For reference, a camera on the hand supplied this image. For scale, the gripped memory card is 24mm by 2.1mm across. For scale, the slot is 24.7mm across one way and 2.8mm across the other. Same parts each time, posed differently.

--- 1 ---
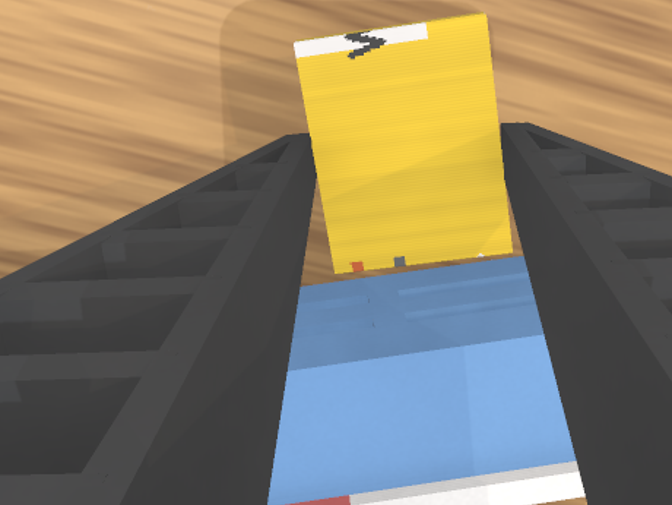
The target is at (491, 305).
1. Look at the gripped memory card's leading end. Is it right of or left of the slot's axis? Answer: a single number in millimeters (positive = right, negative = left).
-8.9
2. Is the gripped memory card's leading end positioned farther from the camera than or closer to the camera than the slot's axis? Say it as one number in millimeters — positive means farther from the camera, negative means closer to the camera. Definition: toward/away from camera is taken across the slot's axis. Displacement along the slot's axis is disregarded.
-4.3
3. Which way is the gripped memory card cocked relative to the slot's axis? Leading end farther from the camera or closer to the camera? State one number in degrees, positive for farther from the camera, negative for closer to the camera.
1
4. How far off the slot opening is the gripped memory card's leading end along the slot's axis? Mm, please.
9.5 mm

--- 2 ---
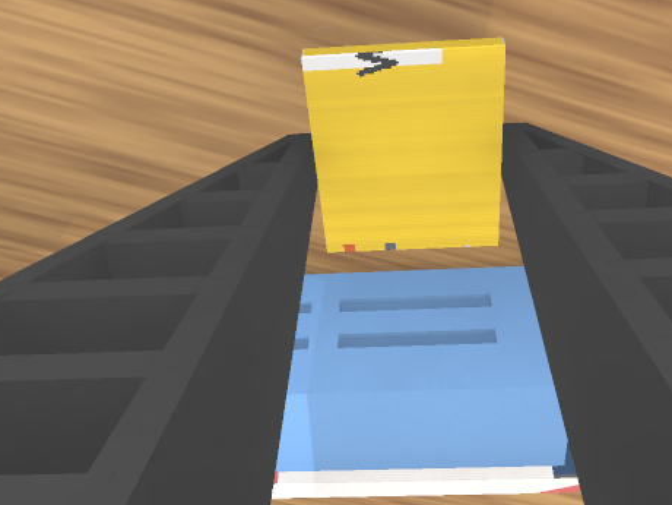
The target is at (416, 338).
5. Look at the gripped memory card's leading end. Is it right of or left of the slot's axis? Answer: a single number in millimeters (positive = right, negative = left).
0.0
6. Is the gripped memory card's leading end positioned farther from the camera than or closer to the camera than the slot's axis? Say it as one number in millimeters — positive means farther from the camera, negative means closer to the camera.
0.0
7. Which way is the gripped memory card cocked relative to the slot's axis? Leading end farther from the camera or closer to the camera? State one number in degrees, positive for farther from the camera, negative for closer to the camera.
0
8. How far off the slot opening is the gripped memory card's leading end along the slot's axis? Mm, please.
20.0 mm

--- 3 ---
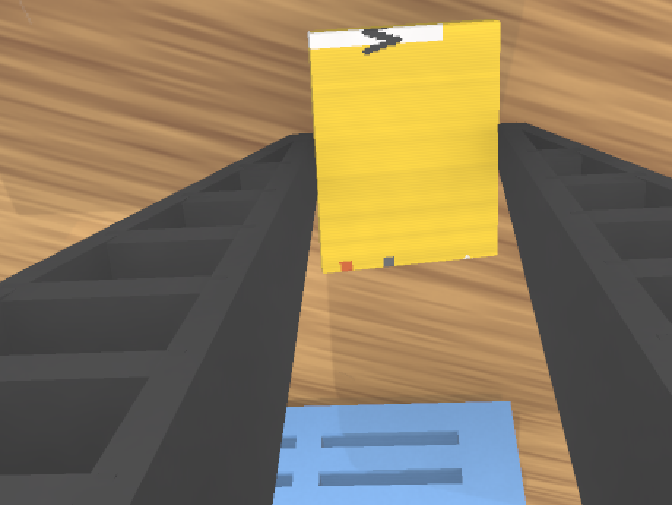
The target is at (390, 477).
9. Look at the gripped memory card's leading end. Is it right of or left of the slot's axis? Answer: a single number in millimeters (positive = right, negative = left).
5.3
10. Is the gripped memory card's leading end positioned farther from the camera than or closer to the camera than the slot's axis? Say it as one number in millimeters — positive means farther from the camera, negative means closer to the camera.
0.3
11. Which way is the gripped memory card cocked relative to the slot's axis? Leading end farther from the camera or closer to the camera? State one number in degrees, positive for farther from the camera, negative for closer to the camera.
-19
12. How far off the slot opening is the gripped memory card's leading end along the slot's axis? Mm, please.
51.0 mm

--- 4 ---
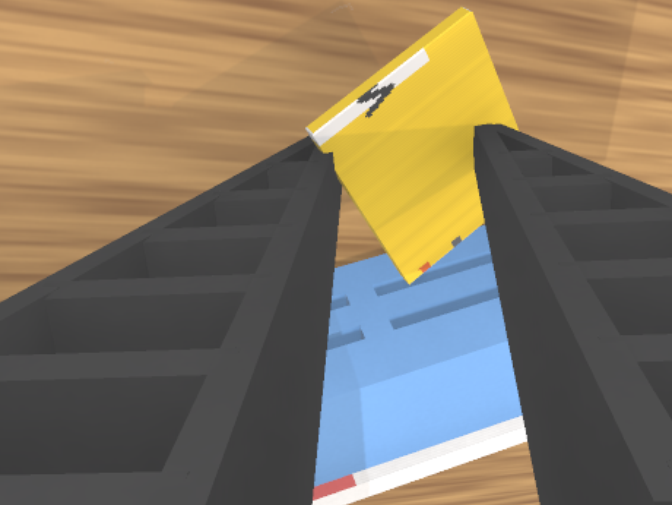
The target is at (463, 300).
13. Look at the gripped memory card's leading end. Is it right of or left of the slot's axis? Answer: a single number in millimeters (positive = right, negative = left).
0.9
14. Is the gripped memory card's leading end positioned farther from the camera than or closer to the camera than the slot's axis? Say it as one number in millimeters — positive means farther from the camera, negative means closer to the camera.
-2.5
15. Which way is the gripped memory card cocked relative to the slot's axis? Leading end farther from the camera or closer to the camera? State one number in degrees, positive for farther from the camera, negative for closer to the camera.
11
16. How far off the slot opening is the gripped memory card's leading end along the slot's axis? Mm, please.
17.9 mm

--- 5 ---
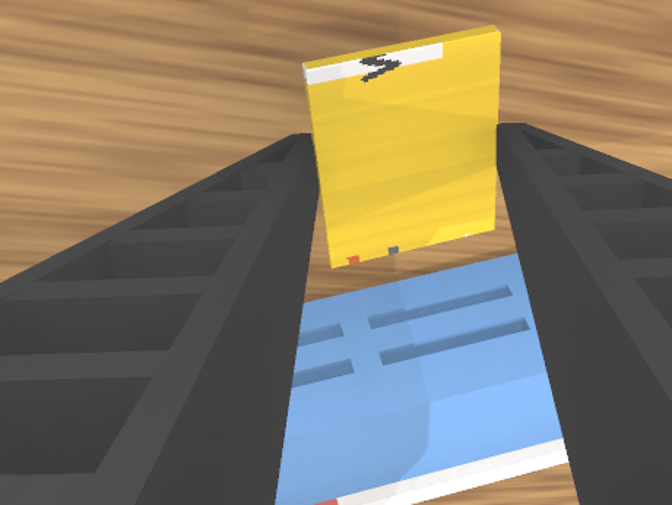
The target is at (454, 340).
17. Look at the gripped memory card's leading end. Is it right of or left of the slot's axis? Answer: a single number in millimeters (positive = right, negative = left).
-6.1
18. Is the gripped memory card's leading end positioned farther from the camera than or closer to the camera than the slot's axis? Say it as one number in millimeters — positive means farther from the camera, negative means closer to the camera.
-1.7
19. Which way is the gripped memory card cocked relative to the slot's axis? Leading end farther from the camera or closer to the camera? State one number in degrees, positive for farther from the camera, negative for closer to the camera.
-2
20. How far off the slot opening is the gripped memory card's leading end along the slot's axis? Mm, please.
23.7 mm

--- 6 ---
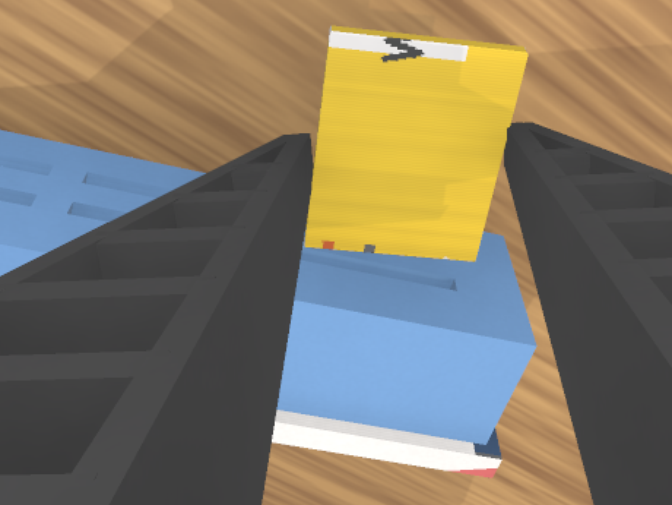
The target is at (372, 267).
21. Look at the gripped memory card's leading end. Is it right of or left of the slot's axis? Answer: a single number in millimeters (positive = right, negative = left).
1.5
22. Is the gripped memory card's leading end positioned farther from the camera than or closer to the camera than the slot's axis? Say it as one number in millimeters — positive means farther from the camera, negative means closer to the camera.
1.4
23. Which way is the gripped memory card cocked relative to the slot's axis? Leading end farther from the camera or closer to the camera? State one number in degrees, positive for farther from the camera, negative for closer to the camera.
2
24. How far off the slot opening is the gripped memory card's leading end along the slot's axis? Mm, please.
2.8 mm

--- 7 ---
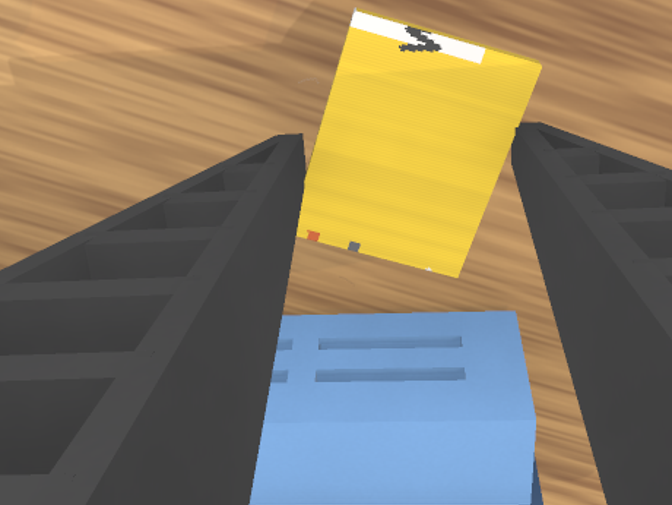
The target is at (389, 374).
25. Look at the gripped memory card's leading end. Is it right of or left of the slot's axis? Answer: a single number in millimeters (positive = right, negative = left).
-1.2
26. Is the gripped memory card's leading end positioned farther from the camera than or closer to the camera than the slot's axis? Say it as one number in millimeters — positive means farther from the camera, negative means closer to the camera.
-7.7
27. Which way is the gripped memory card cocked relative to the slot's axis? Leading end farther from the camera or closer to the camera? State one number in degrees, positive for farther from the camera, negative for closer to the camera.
-6
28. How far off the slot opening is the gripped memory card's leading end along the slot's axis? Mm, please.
31.2 mm

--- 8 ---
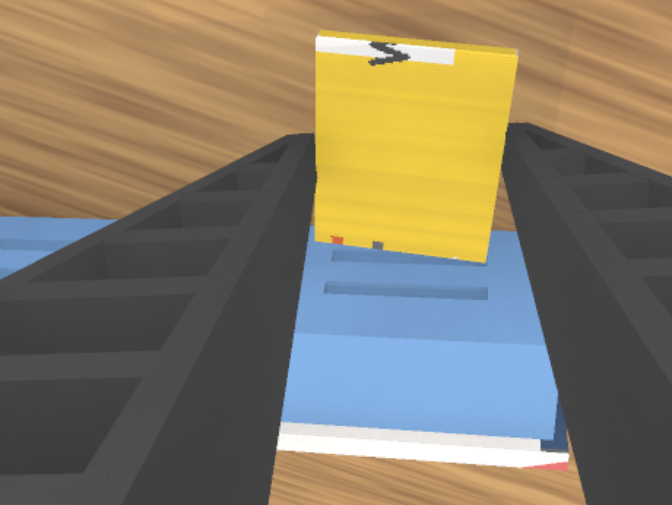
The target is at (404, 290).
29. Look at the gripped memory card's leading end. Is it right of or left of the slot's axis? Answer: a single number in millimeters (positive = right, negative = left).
-0.4
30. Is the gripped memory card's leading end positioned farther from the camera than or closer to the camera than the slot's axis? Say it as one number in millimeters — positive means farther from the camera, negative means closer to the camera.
-3.0
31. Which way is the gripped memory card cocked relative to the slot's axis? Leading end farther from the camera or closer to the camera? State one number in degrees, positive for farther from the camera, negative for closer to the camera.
0
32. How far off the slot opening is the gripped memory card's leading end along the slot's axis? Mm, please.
10.9 mm
